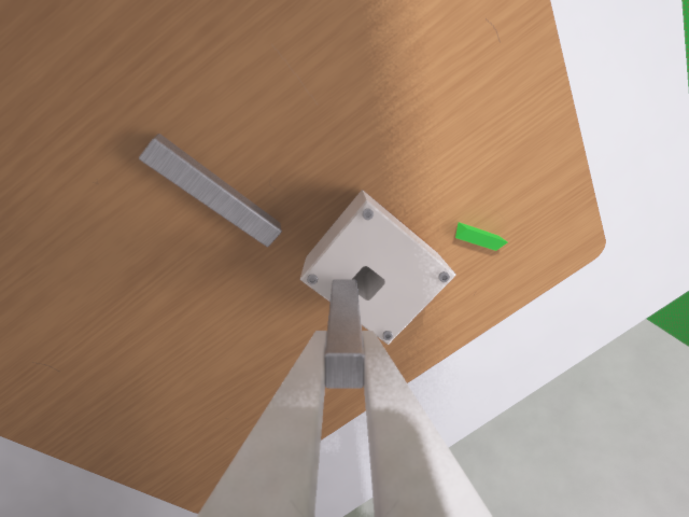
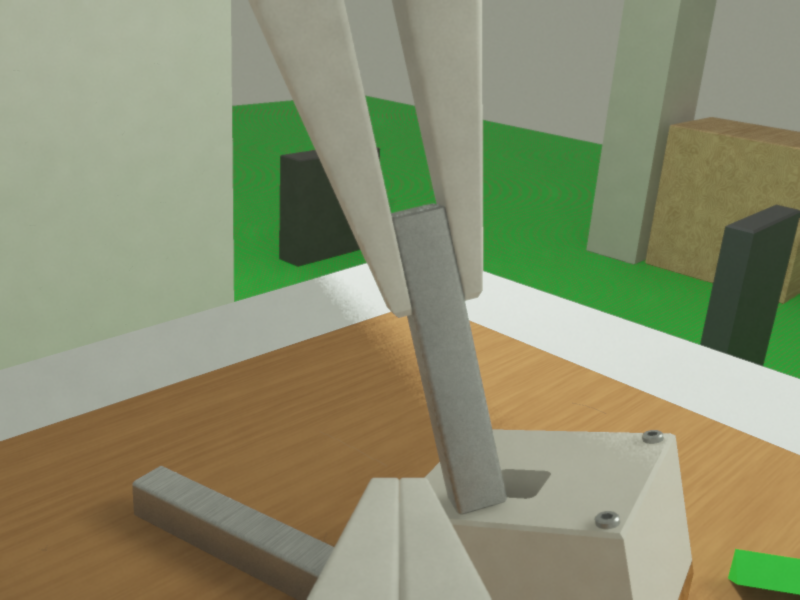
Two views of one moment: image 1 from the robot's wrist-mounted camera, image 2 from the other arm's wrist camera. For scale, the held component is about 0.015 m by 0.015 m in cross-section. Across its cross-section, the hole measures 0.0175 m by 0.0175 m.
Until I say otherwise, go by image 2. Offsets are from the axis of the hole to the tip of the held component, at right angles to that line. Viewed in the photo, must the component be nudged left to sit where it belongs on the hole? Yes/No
No
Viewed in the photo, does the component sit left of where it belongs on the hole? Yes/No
Yes
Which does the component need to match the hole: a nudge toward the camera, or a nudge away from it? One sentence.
It needs a nudge away from the camera.
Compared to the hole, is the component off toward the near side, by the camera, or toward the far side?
Toward the near side, 7.1 mm.
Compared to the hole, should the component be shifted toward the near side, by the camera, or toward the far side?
Toward the far side, 7.1 mm.
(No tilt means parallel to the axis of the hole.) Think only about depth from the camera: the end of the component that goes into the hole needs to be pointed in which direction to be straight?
Away from the camera
